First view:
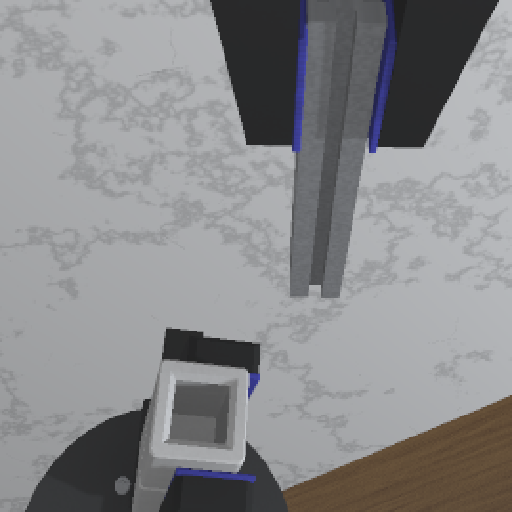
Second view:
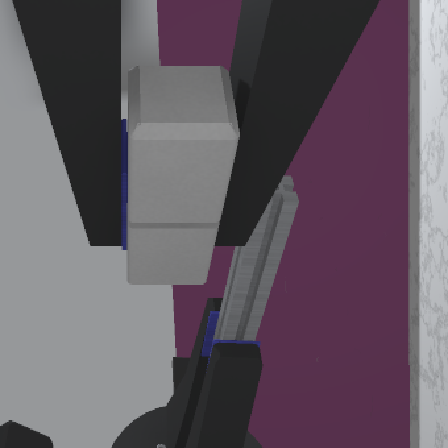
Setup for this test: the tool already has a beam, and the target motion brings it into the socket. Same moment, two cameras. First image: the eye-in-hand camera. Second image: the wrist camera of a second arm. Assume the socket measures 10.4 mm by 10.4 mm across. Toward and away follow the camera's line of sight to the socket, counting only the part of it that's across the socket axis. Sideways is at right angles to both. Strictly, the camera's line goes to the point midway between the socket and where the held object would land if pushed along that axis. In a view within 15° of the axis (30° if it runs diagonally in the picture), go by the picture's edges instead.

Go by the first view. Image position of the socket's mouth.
(201,409)
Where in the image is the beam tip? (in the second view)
(274,187)
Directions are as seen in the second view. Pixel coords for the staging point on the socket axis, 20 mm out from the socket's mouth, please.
(160,295)
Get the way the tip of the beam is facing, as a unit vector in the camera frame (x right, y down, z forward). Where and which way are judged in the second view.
[0.03, -0.74, -0.67]
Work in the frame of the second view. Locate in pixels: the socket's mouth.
(165,252)
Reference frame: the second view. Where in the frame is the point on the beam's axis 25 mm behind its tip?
(256,256)
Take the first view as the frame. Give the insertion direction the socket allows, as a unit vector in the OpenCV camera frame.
[-0.20, 0.65, 0.73]
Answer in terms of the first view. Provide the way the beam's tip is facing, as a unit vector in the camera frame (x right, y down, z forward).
[-0.01, 0.65, 0.76]
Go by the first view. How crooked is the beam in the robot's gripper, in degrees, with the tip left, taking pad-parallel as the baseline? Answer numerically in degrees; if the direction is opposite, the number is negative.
0
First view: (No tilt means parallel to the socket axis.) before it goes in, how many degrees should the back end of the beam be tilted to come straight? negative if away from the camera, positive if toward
-6°
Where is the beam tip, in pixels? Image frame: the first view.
(314,274)
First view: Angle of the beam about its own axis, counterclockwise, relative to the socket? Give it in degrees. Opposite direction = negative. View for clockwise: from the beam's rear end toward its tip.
2
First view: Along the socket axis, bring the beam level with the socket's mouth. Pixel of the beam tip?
(312,278)
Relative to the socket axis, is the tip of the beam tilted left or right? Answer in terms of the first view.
right
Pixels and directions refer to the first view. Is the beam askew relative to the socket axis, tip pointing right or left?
right
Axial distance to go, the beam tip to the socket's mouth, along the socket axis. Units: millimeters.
2.0 mm
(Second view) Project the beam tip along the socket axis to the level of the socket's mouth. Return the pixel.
(276,182)
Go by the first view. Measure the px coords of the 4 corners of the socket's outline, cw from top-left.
(176,377), (231,383), (227,442), (169,436)
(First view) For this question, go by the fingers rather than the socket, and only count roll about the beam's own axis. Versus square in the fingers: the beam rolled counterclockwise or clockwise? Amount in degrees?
0°
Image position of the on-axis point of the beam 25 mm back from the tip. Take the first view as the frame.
(320,214)
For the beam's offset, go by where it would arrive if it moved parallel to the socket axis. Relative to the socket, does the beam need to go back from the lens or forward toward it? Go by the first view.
Forward toward the lens, 34.1 mm.
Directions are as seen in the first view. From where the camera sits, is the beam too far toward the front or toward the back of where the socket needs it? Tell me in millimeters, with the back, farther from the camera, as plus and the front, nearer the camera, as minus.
+34.1 mm
